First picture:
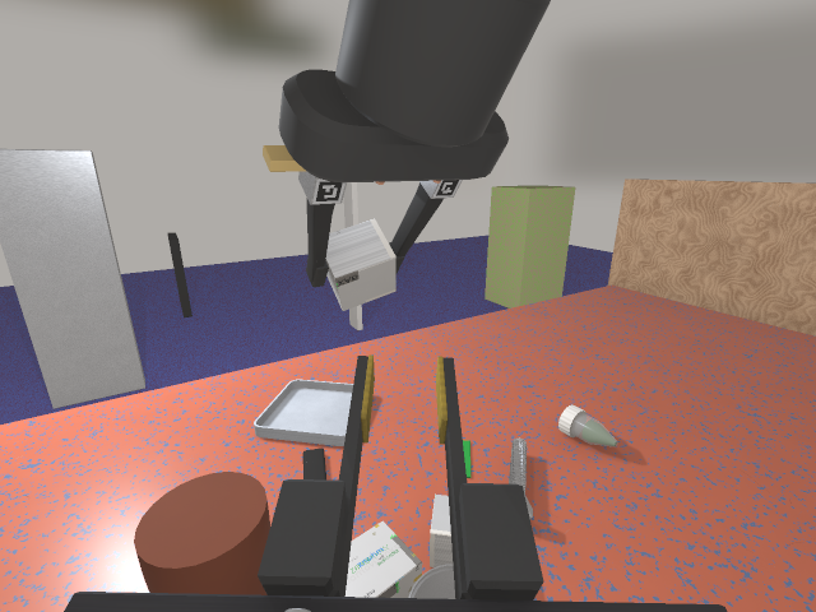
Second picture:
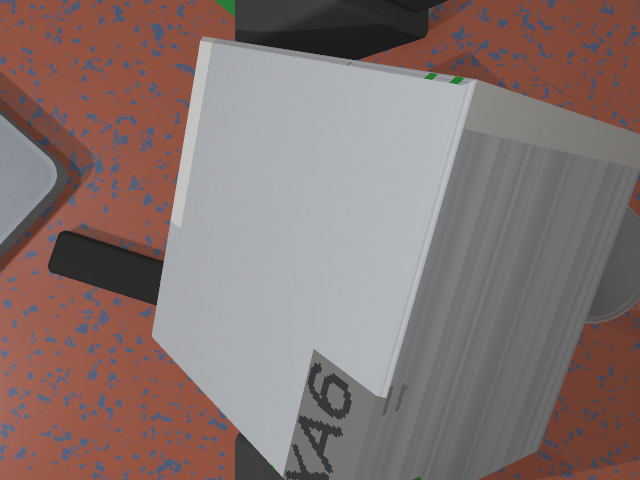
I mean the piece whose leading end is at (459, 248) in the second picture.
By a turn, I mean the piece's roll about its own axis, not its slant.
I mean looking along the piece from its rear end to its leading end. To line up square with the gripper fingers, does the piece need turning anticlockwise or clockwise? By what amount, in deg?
anticlockwise, 19 degrees
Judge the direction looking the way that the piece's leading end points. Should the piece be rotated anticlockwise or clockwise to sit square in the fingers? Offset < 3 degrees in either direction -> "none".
anticlockwise
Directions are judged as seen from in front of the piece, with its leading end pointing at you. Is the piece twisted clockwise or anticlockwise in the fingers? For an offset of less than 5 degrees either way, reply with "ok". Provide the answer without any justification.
anticlockwise
